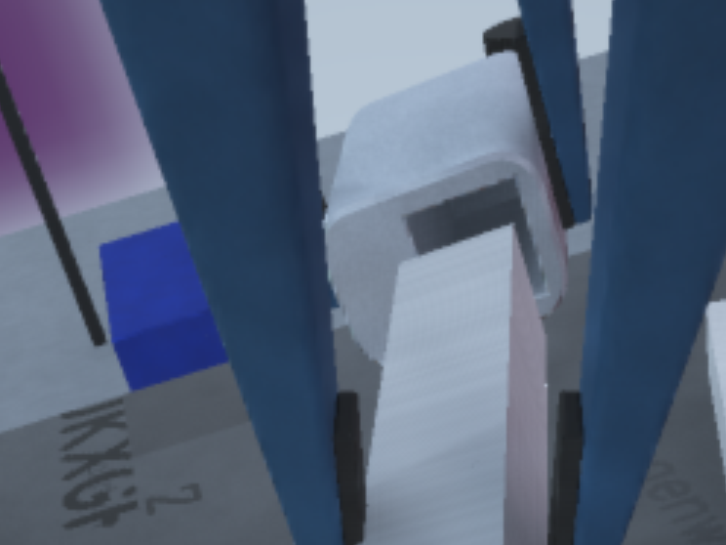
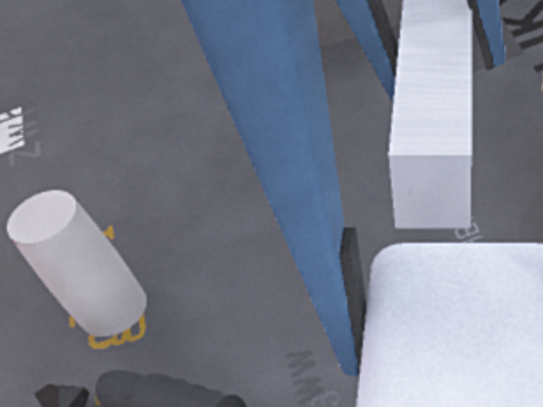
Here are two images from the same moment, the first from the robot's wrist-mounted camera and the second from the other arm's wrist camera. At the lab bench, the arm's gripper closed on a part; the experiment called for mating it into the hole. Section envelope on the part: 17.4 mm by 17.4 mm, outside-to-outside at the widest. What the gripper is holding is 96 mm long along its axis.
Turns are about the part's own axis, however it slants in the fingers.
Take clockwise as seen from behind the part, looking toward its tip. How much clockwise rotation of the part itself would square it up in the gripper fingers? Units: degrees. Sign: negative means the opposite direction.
19
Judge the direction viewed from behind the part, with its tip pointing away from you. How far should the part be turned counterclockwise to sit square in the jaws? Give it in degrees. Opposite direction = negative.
-19
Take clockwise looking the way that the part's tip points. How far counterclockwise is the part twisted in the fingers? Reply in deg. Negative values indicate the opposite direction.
19
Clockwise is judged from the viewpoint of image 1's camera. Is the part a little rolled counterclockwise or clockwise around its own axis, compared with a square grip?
Counterclockwise
